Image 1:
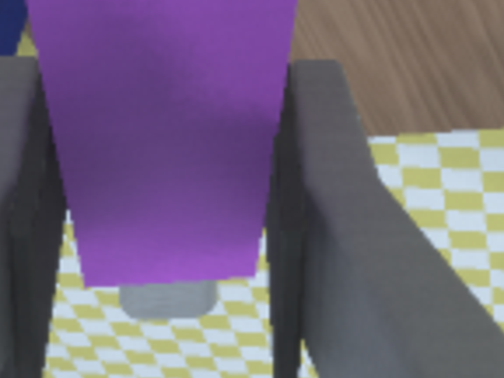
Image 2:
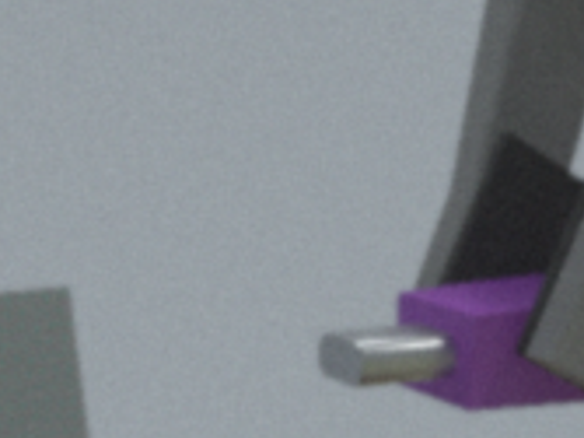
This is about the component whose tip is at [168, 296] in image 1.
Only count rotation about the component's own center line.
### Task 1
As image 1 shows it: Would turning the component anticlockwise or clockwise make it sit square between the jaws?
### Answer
Clockwise

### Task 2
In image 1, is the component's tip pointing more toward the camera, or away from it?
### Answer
Away

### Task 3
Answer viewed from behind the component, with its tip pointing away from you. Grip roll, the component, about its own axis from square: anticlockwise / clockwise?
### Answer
Anticlockwise

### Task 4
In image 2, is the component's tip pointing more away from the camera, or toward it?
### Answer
Toward
